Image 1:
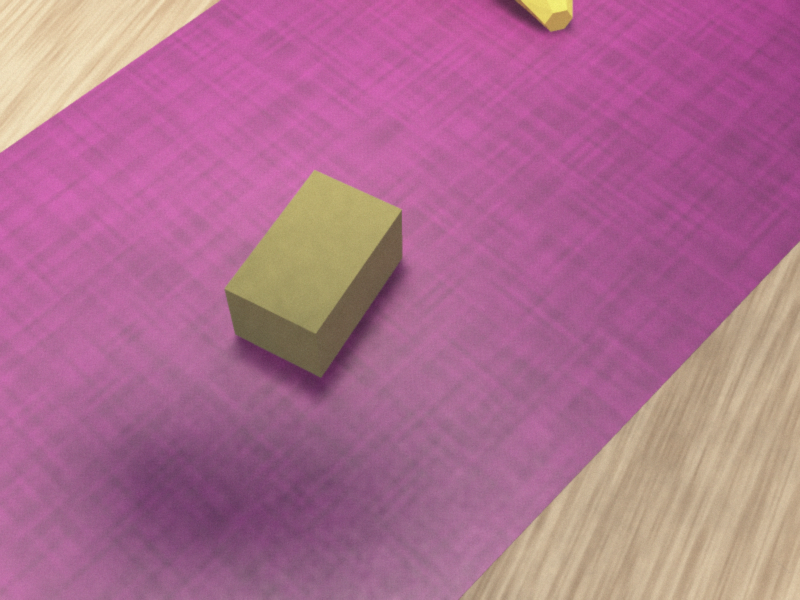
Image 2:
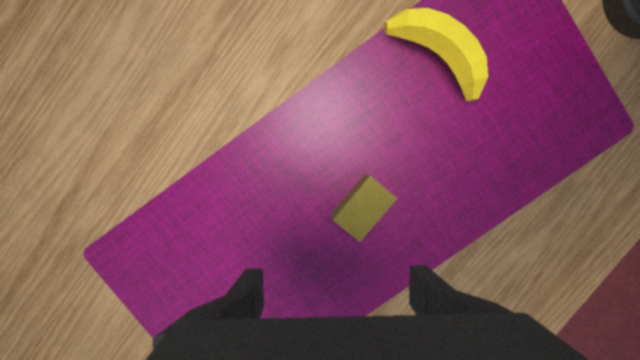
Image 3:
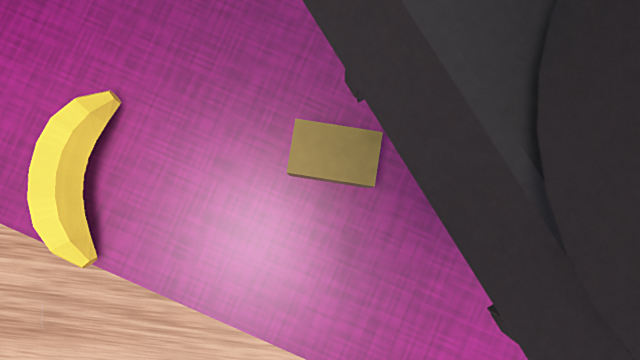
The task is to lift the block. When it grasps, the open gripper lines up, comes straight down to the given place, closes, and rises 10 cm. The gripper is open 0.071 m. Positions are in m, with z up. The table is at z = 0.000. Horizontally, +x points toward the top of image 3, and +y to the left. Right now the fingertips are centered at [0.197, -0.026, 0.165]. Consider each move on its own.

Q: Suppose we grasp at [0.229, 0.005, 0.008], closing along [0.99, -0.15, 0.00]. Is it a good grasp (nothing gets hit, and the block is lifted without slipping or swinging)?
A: Yes

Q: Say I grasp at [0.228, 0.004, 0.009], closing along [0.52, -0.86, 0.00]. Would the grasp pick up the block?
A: Yes.

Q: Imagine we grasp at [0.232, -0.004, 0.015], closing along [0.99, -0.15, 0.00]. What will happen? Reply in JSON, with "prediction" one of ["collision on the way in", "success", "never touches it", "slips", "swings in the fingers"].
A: {"prediction": "success"}
